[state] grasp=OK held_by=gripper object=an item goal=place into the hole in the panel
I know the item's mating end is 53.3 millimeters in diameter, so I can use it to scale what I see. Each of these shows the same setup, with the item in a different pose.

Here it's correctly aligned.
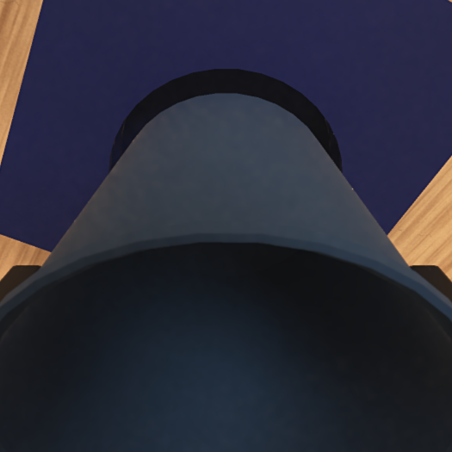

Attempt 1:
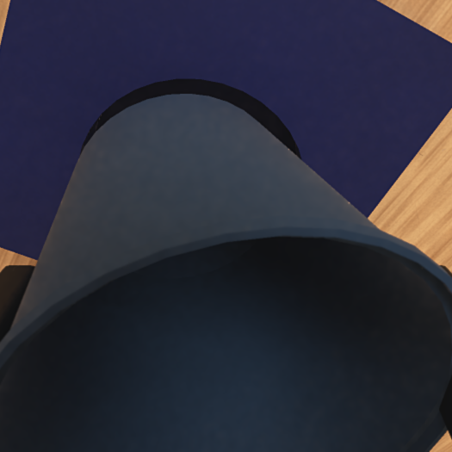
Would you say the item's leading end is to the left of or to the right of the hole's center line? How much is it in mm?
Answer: Left, 2.2 mm
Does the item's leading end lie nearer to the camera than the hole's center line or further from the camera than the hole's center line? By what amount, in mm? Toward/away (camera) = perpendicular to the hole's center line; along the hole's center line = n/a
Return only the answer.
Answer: Nearer, 2.7 mm

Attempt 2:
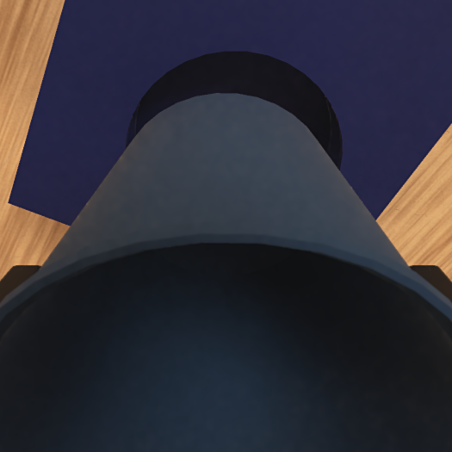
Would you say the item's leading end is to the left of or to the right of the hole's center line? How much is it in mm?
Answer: Left, 2.6 mm
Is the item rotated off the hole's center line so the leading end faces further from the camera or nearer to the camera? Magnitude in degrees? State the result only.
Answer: 0°
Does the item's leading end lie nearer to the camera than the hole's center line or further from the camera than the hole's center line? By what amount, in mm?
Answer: Further, 1.4 mm

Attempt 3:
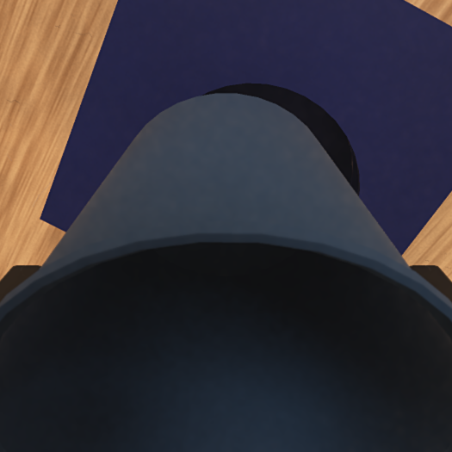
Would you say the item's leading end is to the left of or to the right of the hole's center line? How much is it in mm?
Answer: Left, 6.4 mm
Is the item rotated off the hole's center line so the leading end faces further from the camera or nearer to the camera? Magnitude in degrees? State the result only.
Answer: Nearer, 7°
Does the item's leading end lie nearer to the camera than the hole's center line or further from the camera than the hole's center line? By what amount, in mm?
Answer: Nearer, 3.4 mm

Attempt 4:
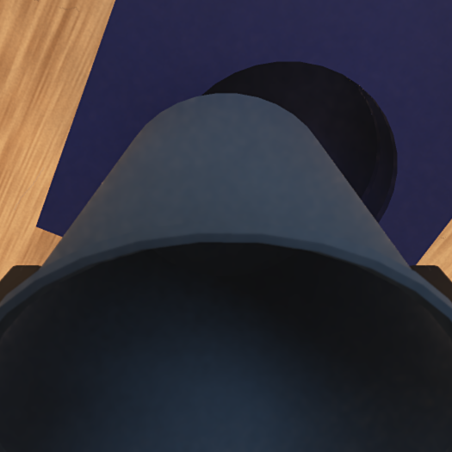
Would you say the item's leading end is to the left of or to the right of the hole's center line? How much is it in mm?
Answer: Left, 14.9 mm
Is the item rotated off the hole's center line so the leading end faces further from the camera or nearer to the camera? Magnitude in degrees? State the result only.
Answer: Nearer, 6°

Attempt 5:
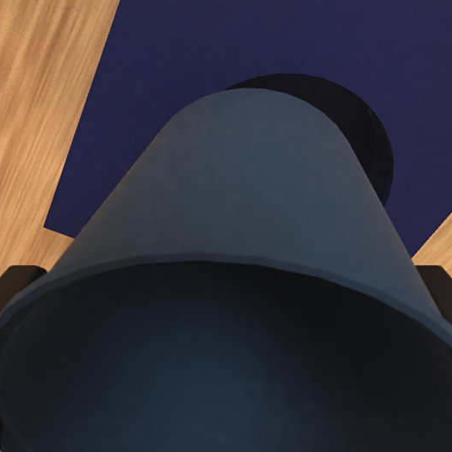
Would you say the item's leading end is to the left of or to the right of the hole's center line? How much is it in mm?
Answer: Left, 8.0 mm
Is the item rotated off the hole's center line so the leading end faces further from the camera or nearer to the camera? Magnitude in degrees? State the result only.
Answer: Nearer, 2°
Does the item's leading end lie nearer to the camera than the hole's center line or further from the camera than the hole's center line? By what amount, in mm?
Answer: Nearer, 5.1 mm

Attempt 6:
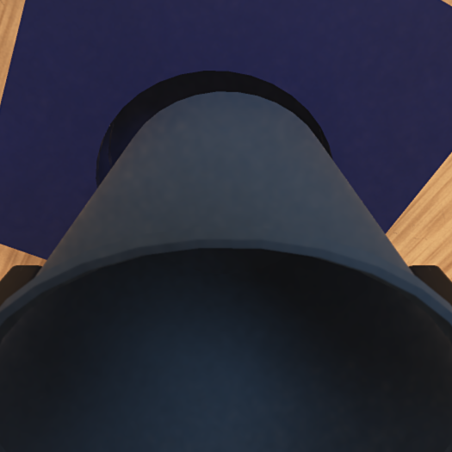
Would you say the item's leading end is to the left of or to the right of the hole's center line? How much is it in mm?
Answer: Right, 2.5 mm
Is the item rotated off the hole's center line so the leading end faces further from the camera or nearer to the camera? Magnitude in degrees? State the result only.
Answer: Nearer, 1°
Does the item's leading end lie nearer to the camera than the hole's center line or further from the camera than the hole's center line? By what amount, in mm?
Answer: Nearer, 0.2 mm
